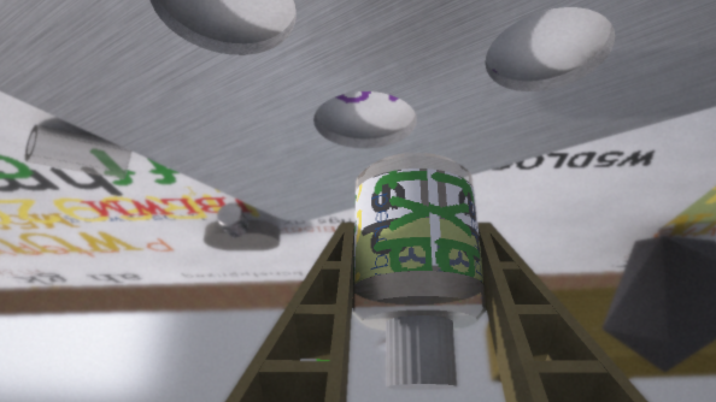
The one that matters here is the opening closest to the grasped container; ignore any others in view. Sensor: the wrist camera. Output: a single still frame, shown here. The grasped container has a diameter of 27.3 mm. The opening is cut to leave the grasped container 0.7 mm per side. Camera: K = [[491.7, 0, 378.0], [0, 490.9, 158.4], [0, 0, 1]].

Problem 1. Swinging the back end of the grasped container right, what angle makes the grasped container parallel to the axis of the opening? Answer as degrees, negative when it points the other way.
1
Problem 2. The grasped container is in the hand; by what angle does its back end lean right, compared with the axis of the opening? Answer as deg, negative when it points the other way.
-1
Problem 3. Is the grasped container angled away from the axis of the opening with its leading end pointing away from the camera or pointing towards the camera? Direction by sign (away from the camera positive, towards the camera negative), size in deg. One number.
0
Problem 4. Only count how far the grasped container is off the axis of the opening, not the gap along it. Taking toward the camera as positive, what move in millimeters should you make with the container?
-11.1 mm
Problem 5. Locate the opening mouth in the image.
(365, 122)
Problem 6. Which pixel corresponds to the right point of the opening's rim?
(416, 120)
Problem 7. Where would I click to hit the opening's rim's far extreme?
(367, 148)
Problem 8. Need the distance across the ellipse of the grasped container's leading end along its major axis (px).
99
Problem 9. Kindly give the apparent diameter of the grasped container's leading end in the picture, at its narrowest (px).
45
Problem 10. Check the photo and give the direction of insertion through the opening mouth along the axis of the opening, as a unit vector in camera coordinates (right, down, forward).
[-0.02, -0.87, 0.49]
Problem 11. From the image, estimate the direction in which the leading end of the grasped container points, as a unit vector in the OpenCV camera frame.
[0.00, -0.87, 0.49]
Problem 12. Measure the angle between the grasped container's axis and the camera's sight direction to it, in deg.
63
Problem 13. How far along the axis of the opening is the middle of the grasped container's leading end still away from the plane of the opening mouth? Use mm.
23.3 mm
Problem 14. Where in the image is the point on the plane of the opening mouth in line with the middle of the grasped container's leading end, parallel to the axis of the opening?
(408, 97)
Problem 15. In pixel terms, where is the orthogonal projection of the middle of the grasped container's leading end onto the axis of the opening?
(365, 198)
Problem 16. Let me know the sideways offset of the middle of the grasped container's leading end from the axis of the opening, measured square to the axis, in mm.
16.3
